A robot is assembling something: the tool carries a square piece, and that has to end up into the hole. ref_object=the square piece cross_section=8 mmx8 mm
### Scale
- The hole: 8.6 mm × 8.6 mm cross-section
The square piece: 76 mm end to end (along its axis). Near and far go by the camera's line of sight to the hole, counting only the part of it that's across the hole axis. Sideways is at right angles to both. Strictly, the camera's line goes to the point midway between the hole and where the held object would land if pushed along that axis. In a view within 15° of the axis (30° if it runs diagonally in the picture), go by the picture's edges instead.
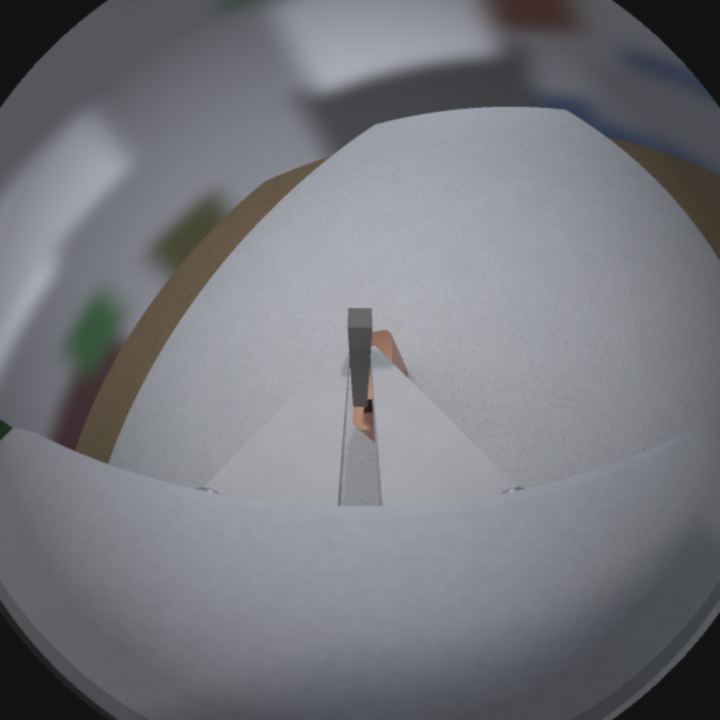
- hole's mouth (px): x=370, y=405
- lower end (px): x=360, y=400
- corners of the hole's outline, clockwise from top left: x=364, y=400, x=377, y=398, x=377, y=411, x=363, y=412
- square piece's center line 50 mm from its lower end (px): x=360, y=357
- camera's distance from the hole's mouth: 16.7 cm
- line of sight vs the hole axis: 30°
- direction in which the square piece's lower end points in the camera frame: [0.00, 0.48, 0.88]
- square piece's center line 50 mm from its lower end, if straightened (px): x=318, y=353
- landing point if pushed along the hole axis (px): x=367, y=408
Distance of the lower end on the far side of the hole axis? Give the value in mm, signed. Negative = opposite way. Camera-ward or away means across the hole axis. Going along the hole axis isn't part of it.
0
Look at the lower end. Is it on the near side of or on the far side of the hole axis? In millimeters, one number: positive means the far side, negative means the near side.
0
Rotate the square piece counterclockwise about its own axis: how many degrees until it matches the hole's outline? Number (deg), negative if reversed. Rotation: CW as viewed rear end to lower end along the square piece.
-3
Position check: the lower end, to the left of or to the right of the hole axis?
left
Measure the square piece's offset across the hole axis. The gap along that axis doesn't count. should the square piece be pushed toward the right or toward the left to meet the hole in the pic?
toward the right
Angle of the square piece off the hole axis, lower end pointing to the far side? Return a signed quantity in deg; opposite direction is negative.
17
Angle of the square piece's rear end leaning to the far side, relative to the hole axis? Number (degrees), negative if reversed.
-17
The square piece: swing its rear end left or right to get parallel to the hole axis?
left
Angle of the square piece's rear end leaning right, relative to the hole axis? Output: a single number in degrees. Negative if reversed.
14
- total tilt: 22°
